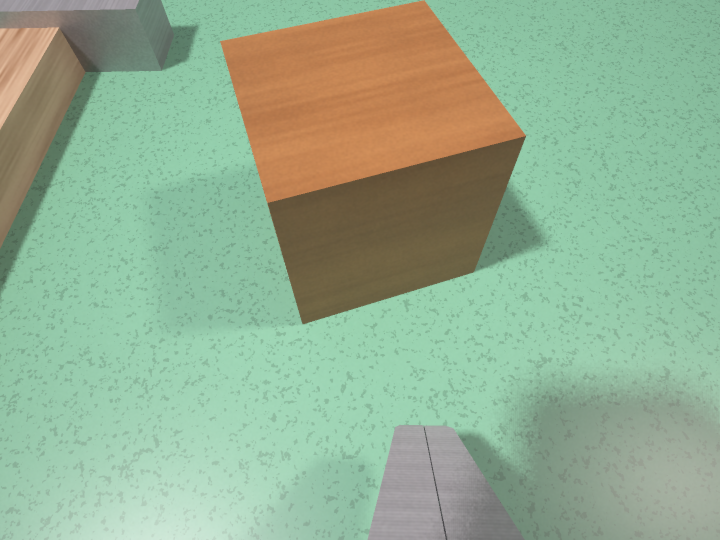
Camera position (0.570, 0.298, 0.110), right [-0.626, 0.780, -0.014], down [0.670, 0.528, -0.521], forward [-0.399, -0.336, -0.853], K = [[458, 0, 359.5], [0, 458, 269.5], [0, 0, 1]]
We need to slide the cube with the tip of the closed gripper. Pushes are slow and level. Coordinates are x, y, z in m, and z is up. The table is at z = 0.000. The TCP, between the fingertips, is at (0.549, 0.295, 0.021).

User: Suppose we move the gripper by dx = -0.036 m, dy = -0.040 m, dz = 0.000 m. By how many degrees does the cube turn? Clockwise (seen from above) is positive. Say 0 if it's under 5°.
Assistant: 0
